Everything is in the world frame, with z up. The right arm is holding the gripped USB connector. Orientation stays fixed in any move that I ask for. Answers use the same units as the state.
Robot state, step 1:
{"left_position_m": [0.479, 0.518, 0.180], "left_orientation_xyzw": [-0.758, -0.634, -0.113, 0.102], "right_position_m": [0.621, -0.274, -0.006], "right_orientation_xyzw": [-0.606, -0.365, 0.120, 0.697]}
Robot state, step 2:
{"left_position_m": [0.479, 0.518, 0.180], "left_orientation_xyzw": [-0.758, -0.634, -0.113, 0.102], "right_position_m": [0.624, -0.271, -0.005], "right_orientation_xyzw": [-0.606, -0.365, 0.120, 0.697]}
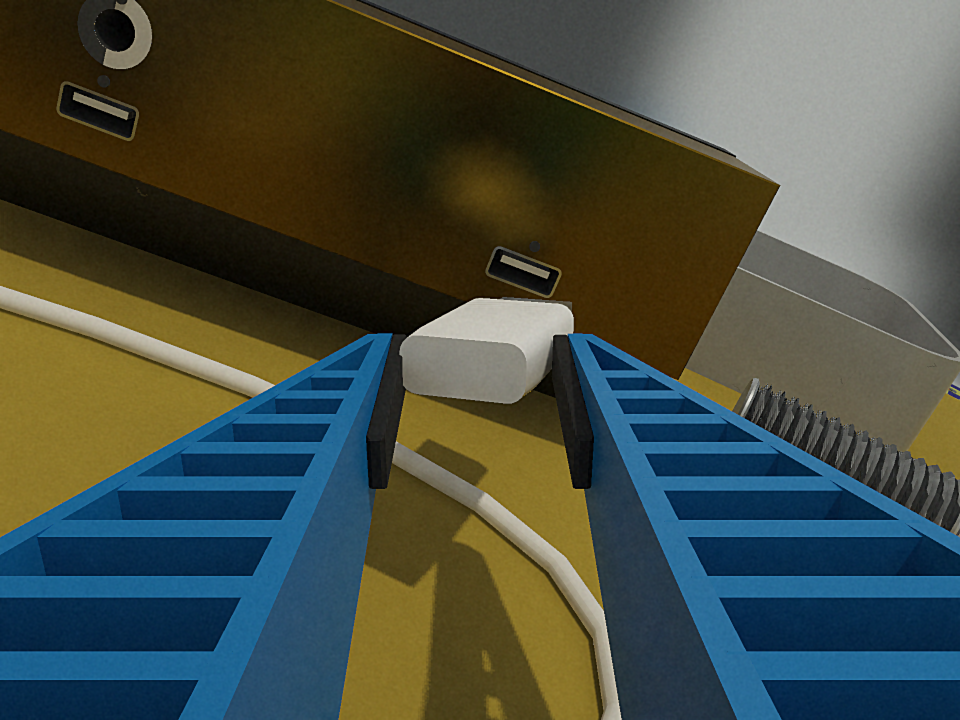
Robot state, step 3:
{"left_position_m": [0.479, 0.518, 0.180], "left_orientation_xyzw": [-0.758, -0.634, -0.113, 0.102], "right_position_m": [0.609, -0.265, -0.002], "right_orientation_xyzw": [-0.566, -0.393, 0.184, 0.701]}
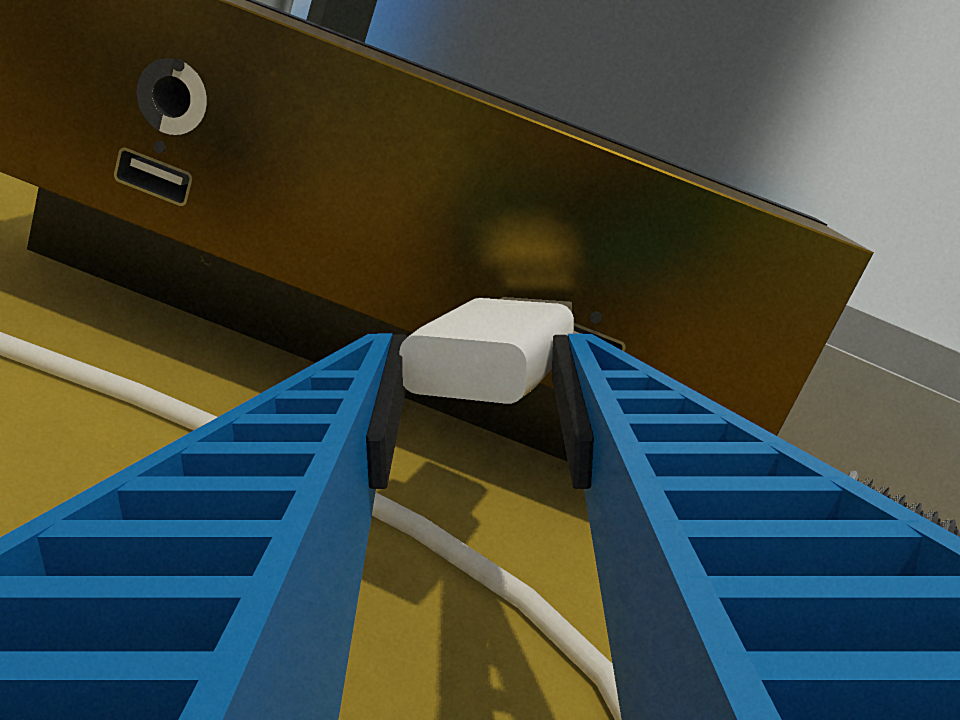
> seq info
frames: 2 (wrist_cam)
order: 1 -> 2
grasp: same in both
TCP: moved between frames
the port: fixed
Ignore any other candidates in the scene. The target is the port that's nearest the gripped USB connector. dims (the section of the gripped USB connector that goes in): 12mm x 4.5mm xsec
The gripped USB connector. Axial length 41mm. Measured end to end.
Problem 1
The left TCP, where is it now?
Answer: [0.479, 0.518, 0.180]
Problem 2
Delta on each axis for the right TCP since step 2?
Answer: [-0.015, 0.006, 0.003]
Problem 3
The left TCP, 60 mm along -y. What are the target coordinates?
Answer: [0.479, 0.458, 0.180]
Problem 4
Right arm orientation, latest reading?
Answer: [-0.566, -0.393, 0.184, 0.701]
